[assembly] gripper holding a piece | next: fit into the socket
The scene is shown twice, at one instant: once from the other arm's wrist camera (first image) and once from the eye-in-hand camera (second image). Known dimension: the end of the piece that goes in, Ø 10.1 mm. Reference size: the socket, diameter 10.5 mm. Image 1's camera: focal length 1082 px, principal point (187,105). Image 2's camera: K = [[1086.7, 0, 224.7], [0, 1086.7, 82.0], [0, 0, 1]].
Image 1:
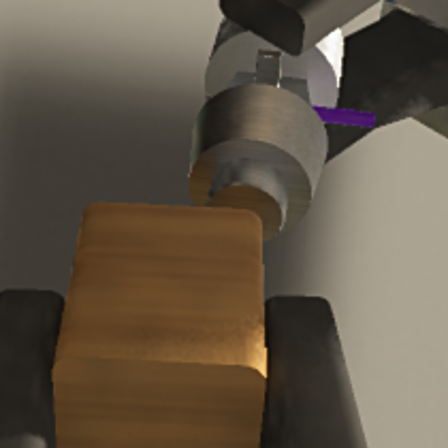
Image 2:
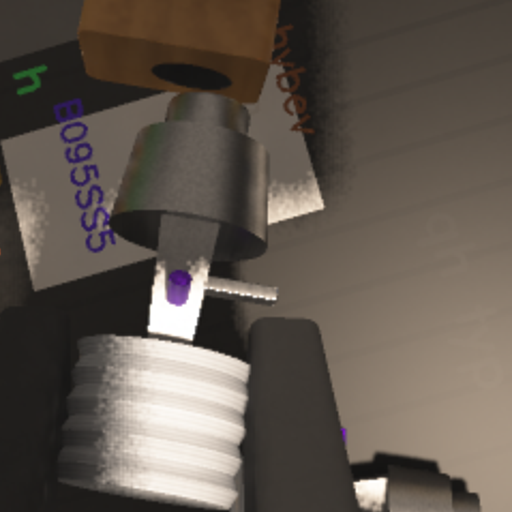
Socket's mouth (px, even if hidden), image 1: (157,265)
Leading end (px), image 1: (244,215)
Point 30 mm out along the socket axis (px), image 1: (170,124)
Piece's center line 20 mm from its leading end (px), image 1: (262,126)
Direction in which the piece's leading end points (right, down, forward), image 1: [-0.17, 0.54, -0.82]
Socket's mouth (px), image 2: (191,76)
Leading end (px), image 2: (209,108)
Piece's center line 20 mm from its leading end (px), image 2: (182,267)
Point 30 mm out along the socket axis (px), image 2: (152,303)
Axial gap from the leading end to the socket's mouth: 6.7 mm
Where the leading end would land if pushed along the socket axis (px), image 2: (218,56)
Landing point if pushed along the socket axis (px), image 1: (244,250)

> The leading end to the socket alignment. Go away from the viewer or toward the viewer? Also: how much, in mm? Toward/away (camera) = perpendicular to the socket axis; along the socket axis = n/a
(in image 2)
Away, 10.5 mm

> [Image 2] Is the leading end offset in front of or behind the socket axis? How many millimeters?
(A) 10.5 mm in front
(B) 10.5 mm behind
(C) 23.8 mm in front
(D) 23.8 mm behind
A

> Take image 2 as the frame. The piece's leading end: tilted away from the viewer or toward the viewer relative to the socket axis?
Away

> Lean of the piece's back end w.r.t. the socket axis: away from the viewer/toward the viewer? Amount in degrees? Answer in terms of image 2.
Toward, 8°

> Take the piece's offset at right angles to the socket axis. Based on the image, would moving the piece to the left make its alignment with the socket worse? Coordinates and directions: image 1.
No

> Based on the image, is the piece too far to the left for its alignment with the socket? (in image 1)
No

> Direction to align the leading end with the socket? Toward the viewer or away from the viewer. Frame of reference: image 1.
Away

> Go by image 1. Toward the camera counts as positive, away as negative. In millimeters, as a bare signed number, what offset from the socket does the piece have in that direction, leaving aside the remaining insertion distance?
3.0
